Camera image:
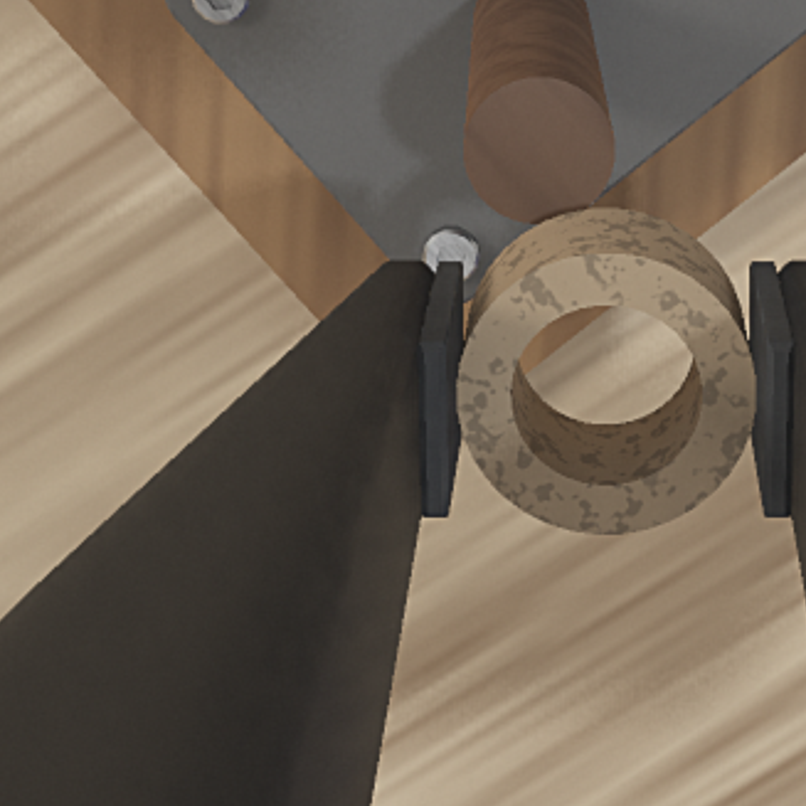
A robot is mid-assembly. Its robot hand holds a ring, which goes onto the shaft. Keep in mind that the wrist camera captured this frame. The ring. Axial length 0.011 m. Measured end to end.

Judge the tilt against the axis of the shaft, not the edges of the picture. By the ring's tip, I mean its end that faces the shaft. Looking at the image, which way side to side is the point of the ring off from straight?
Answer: Right
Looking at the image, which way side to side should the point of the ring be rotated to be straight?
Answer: Left
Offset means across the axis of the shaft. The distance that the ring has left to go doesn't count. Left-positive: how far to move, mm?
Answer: 3.5 mm
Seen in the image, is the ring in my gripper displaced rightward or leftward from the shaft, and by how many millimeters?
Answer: Rightward, 3.5 mm
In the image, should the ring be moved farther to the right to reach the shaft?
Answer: No
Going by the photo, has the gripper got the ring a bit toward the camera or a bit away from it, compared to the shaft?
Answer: A bit away from the camera, 15.1 mm.
